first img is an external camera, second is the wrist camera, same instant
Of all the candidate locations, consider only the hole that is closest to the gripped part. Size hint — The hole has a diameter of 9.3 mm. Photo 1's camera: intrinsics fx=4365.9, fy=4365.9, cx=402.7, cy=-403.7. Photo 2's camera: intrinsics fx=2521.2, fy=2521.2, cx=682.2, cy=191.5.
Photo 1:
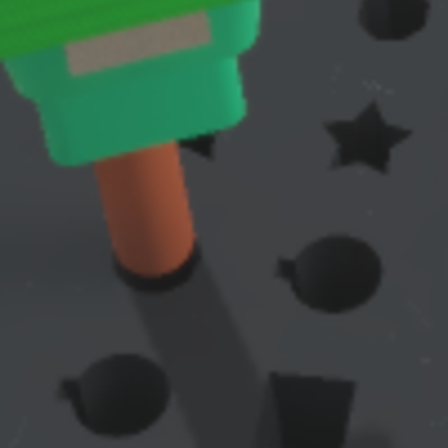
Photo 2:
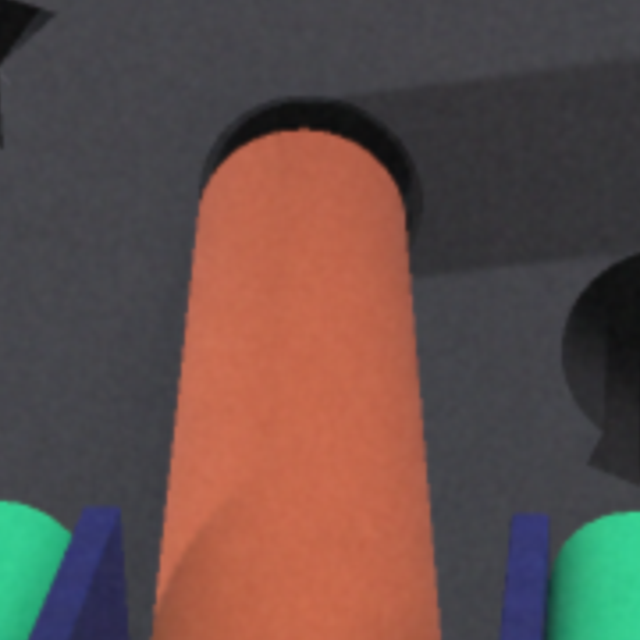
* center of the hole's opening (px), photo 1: (156, 256)
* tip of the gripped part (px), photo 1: (153, 238)
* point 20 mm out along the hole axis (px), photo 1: (133, 150)
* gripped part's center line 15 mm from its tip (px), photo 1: (138, 173)
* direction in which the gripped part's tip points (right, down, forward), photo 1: [0.06, 0.59, 0.80]
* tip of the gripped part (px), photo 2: (302, 226)
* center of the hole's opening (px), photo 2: (311, 199)
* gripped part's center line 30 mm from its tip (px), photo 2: (297, 576)
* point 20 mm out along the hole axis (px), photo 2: (246, 397)
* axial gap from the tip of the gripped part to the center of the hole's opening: 3 mm
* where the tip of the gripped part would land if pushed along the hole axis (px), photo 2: (311, 198)
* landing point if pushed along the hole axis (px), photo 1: (157, 256)

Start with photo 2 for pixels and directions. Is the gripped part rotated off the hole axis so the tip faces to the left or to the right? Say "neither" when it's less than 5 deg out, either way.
left
